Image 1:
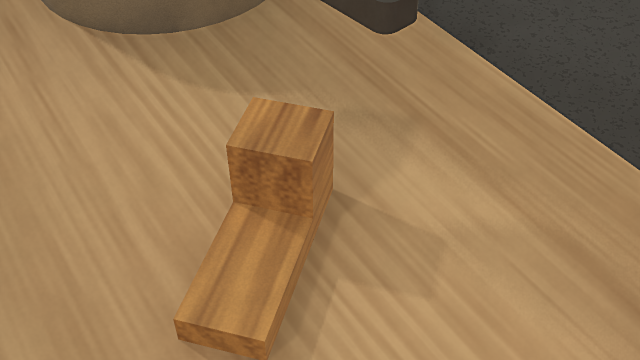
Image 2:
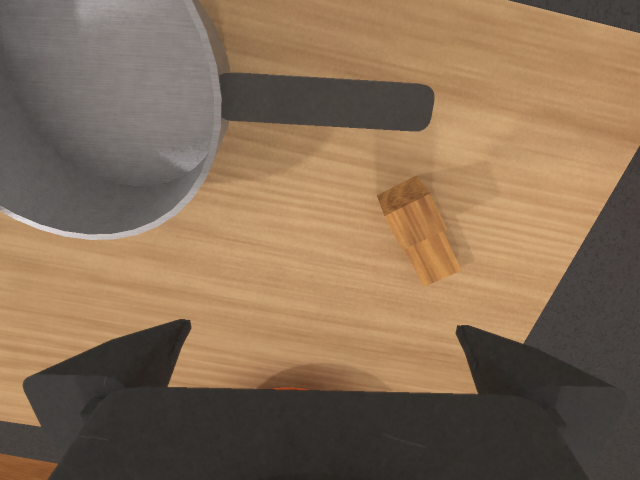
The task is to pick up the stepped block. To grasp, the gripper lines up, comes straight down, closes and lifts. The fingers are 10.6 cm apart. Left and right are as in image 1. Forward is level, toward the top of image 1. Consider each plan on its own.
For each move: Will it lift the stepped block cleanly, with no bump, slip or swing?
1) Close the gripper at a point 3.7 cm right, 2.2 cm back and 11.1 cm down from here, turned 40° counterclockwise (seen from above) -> Yes
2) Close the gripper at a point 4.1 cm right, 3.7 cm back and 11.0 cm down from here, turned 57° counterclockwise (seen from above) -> Yes
